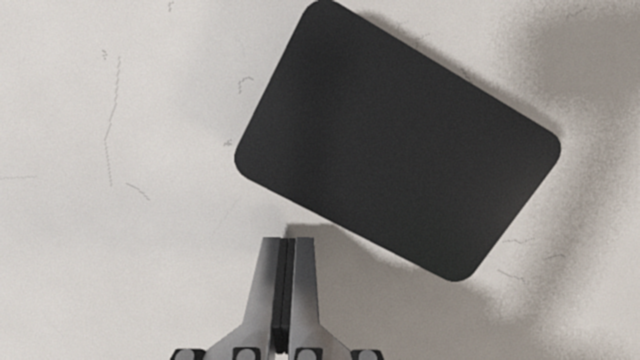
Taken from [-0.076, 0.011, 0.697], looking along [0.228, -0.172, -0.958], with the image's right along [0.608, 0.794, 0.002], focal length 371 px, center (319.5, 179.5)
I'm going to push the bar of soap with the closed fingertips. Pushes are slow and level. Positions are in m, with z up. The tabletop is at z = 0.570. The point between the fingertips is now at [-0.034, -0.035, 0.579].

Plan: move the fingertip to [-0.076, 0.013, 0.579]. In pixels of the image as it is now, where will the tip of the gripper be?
[325, 66]

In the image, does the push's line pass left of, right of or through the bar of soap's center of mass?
Left of it

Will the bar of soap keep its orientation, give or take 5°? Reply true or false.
false

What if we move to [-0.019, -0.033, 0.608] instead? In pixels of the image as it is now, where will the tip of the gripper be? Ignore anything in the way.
[316, 333]

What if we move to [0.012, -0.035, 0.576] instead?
[364, 334]

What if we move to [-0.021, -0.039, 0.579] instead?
[301, 285]

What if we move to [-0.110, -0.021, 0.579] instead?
[165, 44]
